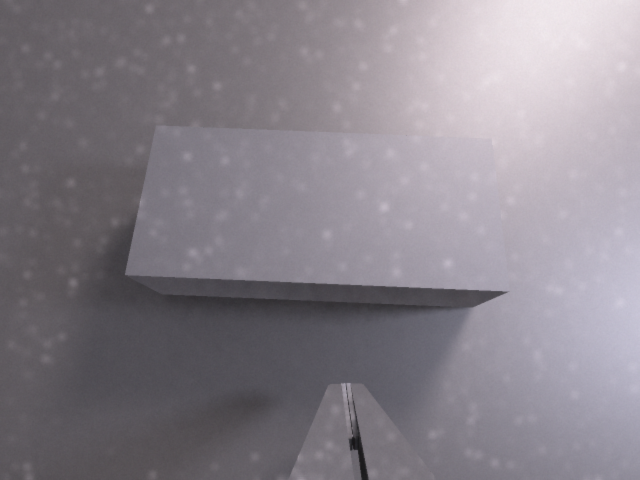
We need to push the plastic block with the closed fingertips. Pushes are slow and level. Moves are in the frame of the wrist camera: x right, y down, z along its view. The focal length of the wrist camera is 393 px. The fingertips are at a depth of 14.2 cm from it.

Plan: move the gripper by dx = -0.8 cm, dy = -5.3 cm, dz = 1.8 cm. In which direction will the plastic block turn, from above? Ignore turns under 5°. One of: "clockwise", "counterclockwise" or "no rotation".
no rotation
